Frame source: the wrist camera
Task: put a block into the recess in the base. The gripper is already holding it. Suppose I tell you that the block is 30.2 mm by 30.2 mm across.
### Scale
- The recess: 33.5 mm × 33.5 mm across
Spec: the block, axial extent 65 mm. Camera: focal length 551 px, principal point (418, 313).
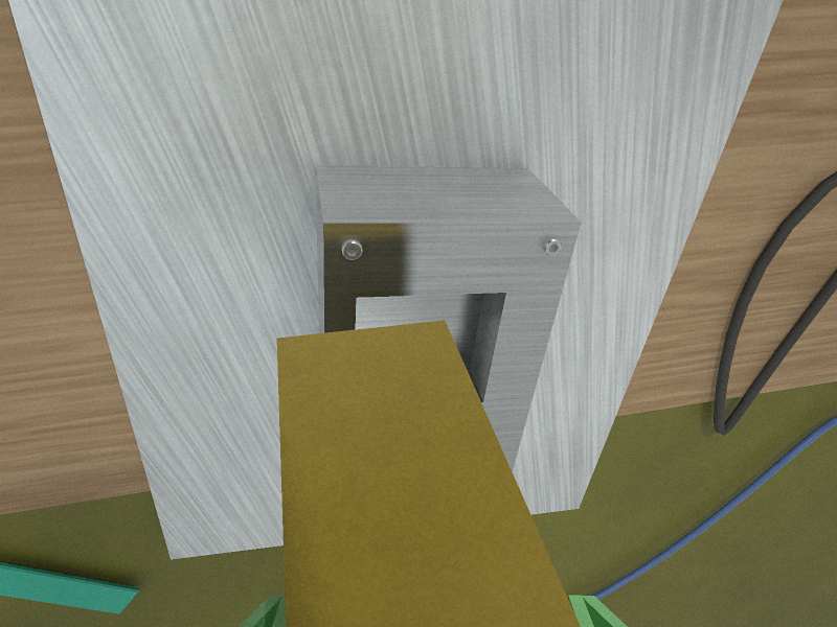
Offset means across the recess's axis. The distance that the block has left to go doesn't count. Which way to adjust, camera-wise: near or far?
Far.

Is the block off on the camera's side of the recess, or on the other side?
the camera's side

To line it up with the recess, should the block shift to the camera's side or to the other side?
the other side

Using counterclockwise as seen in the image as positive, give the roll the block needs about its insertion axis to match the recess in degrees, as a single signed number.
-3.1

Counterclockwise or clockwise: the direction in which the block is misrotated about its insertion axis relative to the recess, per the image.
counterclockwise

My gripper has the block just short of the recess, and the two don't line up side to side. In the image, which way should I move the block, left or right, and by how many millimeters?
Right, 14.4 mm
